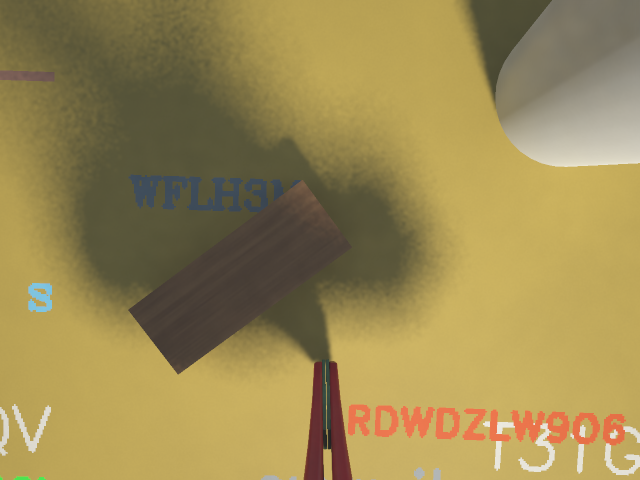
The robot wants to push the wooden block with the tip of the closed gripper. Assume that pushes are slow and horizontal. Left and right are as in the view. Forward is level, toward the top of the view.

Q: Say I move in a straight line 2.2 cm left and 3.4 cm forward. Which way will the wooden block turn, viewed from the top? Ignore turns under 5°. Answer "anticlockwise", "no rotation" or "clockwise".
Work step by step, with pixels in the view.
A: The push goes from (325, 370) to (263, 274).
In the view, it goes mostly up.
The center of mass is at (245, 274).
The push's line passes right of the center of mass.
Pushing up, right of the center of mass, turns it counterclockwise.
Answer: anticlockwise
